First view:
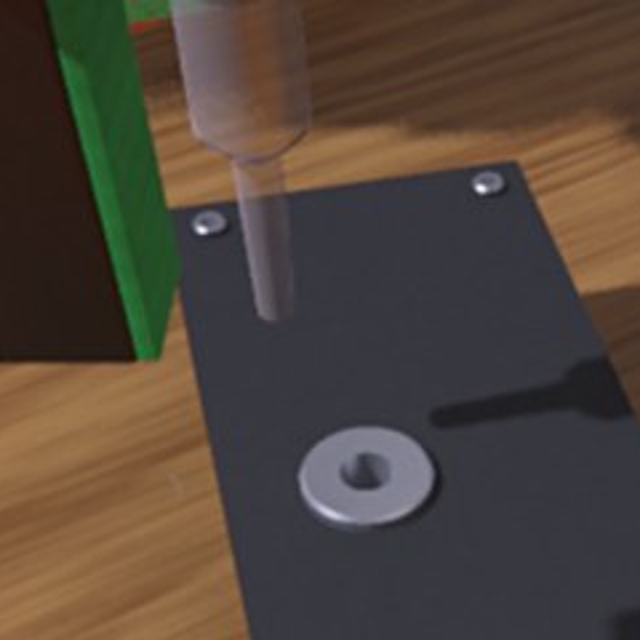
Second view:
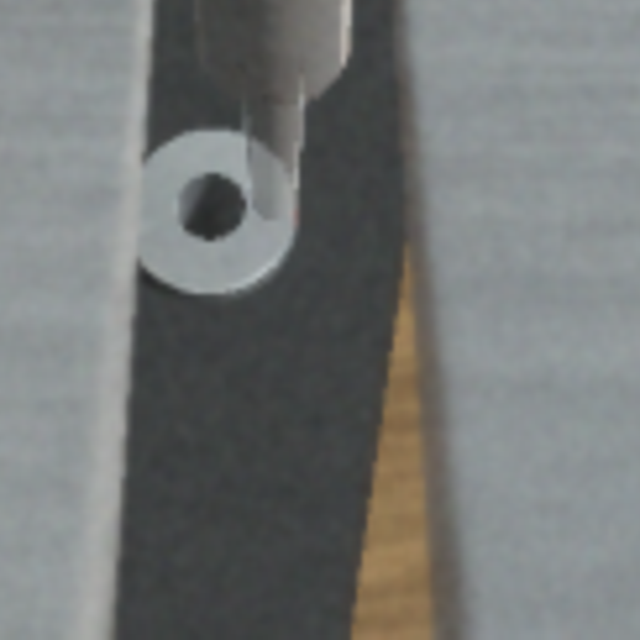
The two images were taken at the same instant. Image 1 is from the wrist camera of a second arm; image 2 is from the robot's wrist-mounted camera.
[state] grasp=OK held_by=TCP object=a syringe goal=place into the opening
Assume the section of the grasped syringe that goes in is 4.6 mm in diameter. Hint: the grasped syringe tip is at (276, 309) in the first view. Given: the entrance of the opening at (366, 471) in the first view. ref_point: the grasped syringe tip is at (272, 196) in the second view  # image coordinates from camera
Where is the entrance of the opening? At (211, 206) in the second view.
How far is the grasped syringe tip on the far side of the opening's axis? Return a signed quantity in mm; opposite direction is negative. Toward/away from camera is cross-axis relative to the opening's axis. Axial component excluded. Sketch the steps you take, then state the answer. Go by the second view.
The second view: tip at (272, 196), opening at (211, 206)
The first view: tip at (276, 309), opening at (366, 471)
Let g be the gap along the axis, d the offset away from the second view's camera, and s the offset to the right in the second view
s ≈ 4.9 mm
In the second view it looks 0.3 mm out along the axis: 0.45 g + 0.89 d - 0.03 s = 0.3
In the first view it looks 16.9 mm out along the axis: 0.7 g - 0.66 d - 0.28 s = 16.9
Solving: g = 18.0 mm, d = -8.6 mm
Answer: -8.6
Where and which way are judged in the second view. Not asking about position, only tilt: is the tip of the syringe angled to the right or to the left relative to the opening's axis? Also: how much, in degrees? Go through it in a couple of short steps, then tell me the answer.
Tip at (272, 196)
20 mm back along its center line: (272, 51)
If it were straight, that would be at (269, 56)
The difference has a component of 3.1 px to the right
At about 14.48 px/mm, that's 3.1 / 14.48 = 0.2 mm
Its top leans asin(0.2 / 20) = 1° that way, so its tip points to the left
Answer: left, 1°
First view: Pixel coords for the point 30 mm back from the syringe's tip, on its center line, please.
(240, 35)
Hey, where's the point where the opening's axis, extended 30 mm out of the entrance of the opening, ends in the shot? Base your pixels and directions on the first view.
(349, 245)
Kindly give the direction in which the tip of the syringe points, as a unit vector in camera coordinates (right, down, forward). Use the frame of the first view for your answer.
[-0.03, 0.59, 0.81]
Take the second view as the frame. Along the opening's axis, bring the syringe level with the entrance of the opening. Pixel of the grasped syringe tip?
(274, 304)
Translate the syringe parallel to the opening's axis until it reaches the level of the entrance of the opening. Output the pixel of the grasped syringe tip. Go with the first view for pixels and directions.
(293, 437)
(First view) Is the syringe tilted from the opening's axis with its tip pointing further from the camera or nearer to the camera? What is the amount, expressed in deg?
further, 1°
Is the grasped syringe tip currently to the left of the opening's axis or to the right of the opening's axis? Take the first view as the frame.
left
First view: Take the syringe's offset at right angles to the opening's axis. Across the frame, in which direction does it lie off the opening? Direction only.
left
